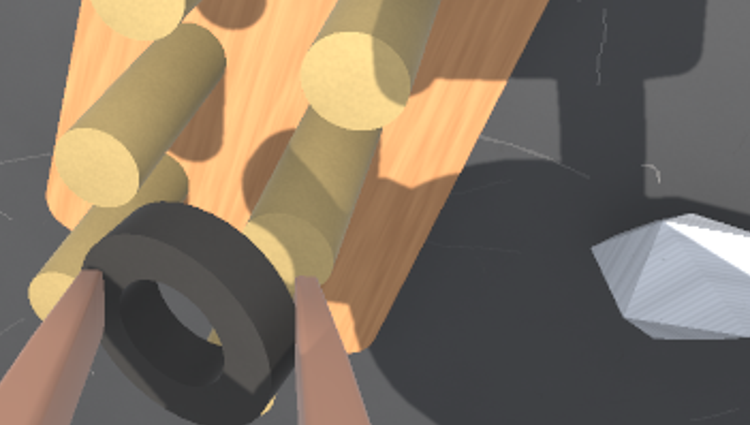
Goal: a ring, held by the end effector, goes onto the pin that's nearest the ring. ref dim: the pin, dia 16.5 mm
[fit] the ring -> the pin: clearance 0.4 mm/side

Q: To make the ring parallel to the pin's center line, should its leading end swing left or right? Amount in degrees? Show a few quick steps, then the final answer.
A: Leading end at (205, 296)
10 mm back along its center line: (162, 342)
If it were straight, that would be at (177, 347)
The difference has a component of 16.2 px left
At about 7.61 px/mm, that's 16.2 / 7.61 = 2.1 mm
Its rear end leans asin(2.1 / 10) = 12° that way, so its leading end points right
Answer: Left, 12°

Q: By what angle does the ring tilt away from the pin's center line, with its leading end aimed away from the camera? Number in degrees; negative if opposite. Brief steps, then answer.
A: Leading end at (205, 296)
10 mm back along its center line: (162, 342)
If it were straight, that would be at (177, 347)
The difference has a component of 4.5 px away from the camera
At about 5.1 px/mm, that's 4.5 / 5.1 = 0.9 mm
Its rear end leans asin(0.9 / 10) = 5° that way, so its leading end points toward the camera
Answer: -5

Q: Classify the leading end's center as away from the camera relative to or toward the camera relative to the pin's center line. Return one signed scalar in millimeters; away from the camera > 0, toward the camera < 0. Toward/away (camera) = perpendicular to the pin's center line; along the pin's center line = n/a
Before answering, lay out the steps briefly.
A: Leading end at (205, 296), pin at (285, 253)
Gap along the axis ≈ 25.1 mm
Pushed straight on, it lands at (258, 194)
Its miss has a component of 40.5 px toward the camera
Scale that way ≈ 4.56 px/mm
Offset = 40.5 / 4.56 = 8.9 mm
Answer: -8.9

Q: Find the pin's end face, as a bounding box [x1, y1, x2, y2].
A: [240, 213, 333, 291]

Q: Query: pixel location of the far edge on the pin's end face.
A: (269, 284)

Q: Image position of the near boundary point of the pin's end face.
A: (302, 219)

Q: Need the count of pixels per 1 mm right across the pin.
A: 5.9
